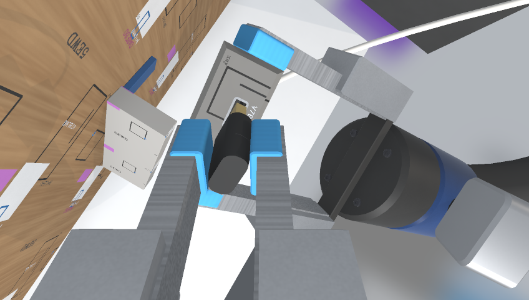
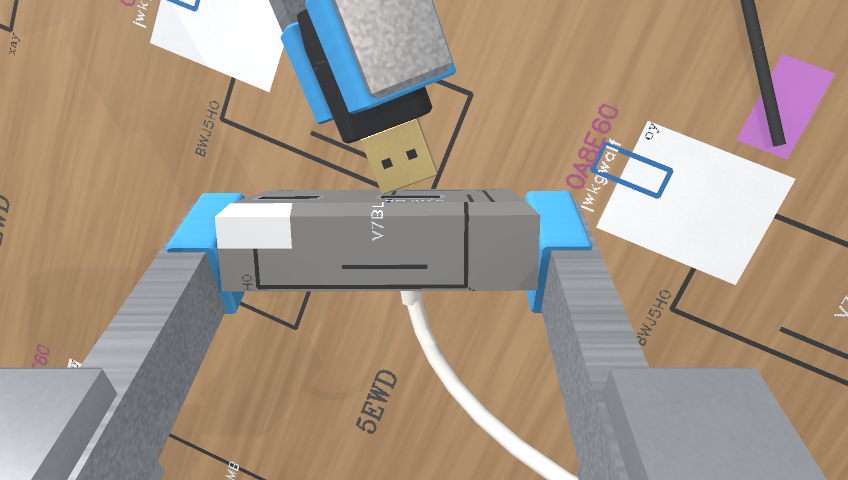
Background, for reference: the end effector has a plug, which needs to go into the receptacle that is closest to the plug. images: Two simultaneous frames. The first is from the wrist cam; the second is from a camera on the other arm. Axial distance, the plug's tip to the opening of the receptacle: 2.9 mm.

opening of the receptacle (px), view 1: [235, 114]
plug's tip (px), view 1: [235, 116]
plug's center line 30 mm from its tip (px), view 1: [229, 162]
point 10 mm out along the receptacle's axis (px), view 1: [234, 119]
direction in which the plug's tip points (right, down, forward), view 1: [-0.01, -0.60, 0.80]
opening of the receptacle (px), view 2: [410, 196]
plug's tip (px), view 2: [410, 182]
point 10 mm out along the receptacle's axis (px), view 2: [409, 147]
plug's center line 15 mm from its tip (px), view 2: [383, 112]
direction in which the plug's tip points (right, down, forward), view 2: [0.35, 0.89, 0.29]
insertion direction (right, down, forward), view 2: [0.01, 0.98, 0.21]
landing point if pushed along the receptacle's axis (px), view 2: [410, 196]
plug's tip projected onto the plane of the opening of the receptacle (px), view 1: [235, 114]
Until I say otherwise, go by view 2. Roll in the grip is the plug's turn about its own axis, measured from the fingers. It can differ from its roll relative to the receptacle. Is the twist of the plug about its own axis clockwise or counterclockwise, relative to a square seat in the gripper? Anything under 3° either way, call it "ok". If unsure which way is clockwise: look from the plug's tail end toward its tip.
clockwise
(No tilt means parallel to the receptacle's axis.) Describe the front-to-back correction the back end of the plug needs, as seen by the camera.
Leaning away from the camera
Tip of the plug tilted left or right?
Right
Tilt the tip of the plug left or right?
Left
